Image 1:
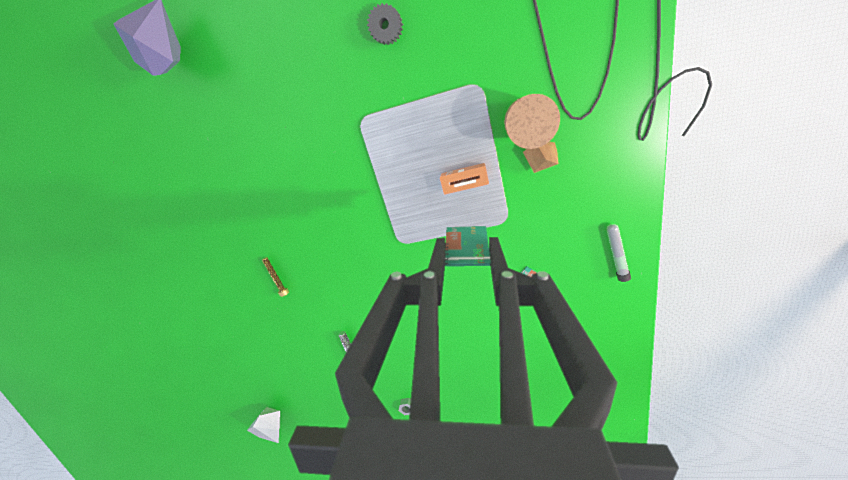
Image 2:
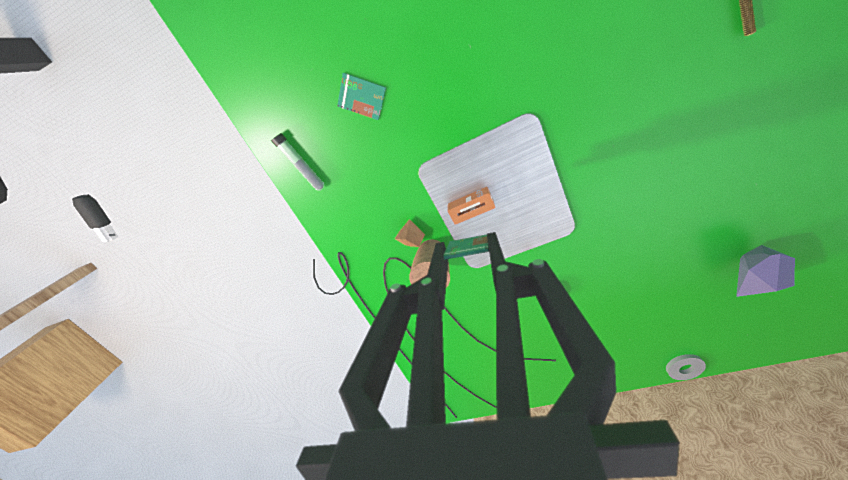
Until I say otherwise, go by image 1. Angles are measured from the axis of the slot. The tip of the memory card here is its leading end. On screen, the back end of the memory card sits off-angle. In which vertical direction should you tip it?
Up
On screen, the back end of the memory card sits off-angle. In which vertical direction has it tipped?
Down
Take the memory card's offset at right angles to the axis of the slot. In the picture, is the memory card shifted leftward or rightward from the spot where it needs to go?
It's shifted rightward.
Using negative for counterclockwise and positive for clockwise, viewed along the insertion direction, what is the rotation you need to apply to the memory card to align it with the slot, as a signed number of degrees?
-12°
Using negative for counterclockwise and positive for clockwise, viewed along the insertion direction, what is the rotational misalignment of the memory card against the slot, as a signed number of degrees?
+12°
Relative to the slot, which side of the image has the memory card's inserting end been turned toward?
Left
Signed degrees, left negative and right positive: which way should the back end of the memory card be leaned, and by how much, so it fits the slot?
-3°
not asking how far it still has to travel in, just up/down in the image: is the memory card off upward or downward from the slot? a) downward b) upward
a
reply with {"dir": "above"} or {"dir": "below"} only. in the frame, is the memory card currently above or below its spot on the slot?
{"dir": "below"}
